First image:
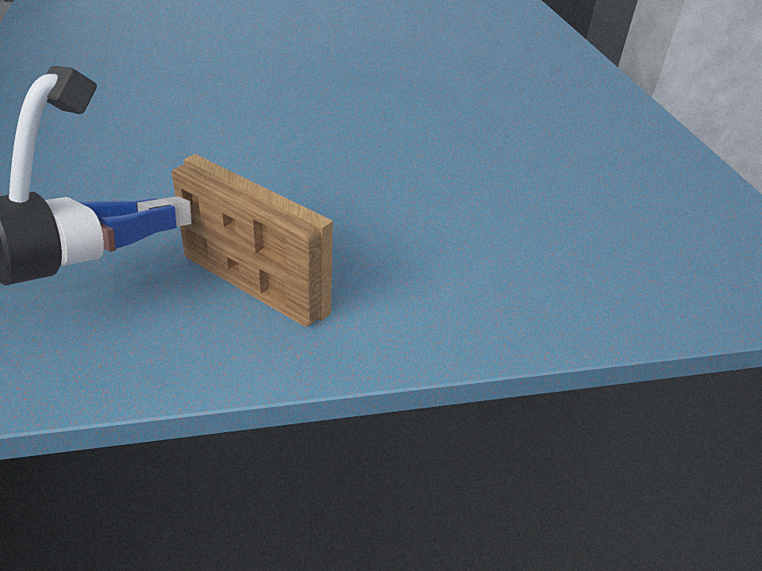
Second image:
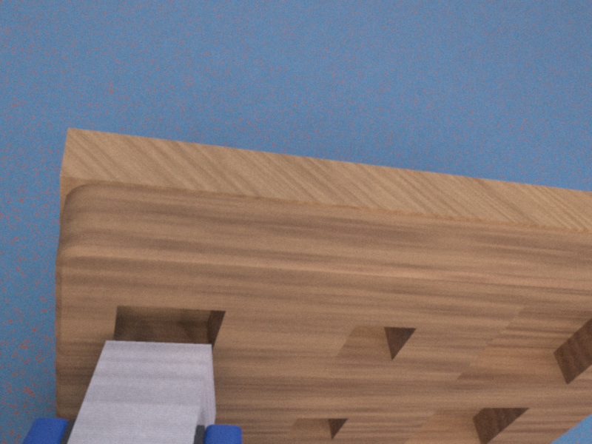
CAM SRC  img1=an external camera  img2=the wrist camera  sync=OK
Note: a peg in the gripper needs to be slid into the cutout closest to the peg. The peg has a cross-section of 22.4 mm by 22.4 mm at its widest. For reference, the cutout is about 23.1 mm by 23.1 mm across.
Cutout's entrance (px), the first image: [190, 203]
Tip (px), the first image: [184, 210]
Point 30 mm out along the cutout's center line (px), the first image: [166, 216]
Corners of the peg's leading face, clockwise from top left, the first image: [177, 196], [189, 201], [191, 223], [179, 218]
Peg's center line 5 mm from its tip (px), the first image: [179, 210]
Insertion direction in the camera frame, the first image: [0.59, -0.50, 0.63]
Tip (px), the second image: [163, 378]
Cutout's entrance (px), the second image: [166, 336]
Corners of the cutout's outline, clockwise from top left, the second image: [117, 305], [226, 310], [208, 362], [110, 360]
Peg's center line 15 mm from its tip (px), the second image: [148, 435]
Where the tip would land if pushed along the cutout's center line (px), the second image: [164, 344]
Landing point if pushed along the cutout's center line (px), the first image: [191, 206]
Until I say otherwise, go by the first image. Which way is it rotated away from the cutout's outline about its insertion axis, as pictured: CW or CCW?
CCW
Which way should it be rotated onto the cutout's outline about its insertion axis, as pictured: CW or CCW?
CW
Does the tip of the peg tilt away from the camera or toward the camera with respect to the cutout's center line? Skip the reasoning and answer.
Toward
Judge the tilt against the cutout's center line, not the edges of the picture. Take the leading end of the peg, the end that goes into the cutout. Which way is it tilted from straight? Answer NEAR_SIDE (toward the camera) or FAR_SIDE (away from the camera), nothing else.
NEAR_SIDE
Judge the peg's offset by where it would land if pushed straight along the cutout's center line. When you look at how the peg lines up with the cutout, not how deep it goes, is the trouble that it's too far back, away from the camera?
Yes
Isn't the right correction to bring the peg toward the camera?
Yes
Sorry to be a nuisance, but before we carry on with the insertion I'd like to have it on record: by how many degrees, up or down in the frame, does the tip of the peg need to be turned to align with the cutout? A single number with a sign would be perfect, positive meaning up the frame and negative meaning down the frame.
+17°
